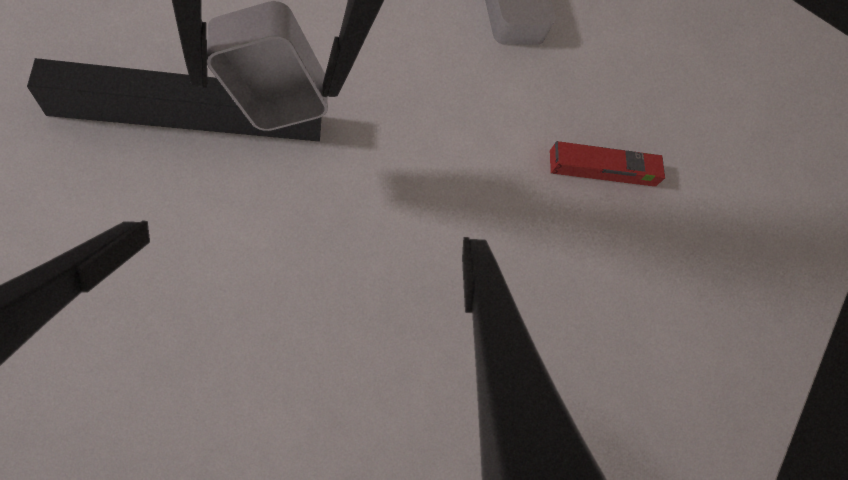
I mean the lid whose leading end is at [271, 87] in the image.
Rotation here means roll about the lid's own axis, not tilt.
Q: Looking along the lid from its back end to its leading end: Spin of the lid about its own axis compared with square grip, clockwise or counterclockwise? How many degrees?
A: 29 degrees clockwise

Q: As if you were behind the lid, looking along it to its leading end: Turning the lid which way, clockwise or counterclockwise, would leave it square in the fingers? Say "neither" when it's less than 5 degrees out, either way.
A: Counterclockwise

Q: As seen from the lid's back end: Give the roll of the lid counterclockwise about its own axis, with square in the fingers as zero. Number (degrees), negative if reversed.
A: -29
